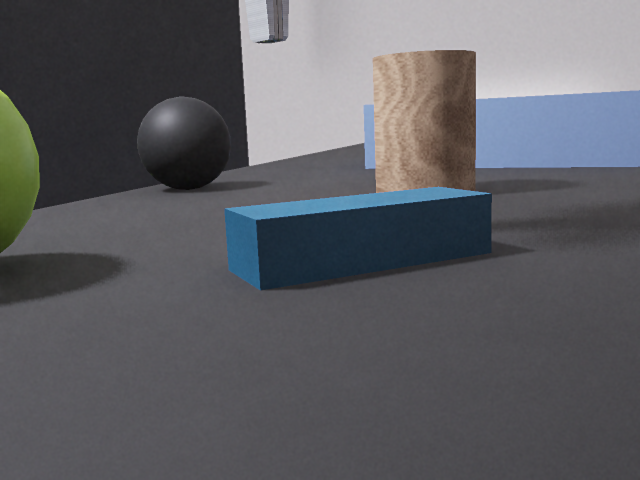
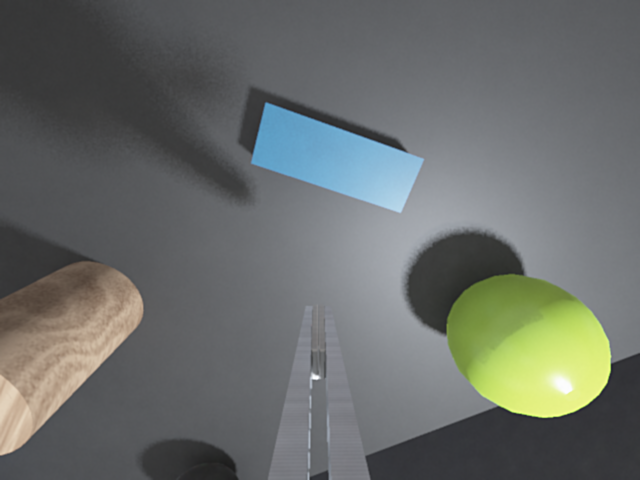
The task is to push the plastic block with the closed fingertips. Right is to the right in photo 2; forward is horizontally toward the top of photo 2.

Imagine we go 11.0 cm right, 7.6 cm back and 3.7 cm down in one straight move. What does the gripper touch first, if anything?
The ball
